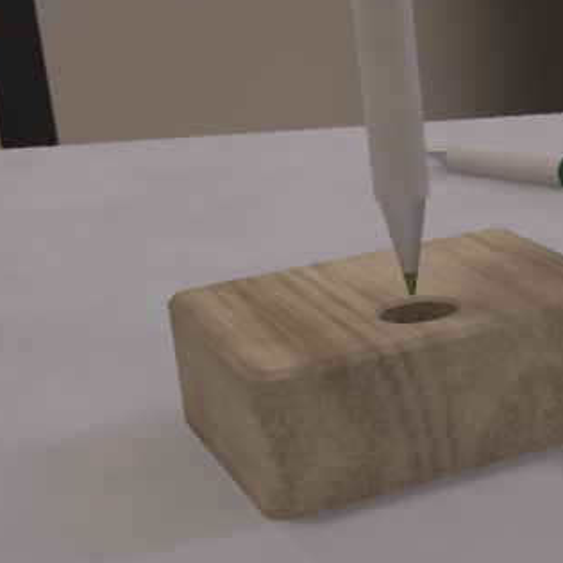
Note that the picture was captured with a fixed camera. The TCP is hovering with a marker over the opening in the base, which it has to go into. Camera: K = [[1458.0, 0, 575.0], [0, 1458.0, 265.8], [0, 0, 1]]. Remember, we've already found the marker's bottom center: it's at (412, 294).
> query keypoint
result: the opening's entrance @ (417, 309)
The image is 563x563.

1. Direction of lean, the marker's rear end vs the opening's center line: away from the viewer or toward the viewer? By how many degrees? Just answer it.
0°
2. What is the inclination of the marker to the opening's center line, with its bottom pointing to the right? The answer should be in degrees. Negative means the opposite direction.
0
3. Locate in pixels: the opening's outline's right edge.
(456, 304)
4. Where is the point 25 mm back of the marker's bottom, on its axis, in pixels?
(402, 193)
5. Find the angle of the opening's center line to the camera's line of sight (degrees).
73
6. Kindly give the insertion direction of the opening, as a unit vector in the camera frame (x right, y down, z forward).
[0.07, 0.96, 0.28]
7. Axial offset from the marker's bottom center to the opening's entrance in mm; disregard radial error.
3.6 mm
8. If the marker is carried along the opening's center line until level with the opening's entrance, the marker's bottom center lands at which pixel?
(414, 309)
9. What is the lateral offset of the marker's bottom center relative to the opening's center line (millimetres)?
0.9
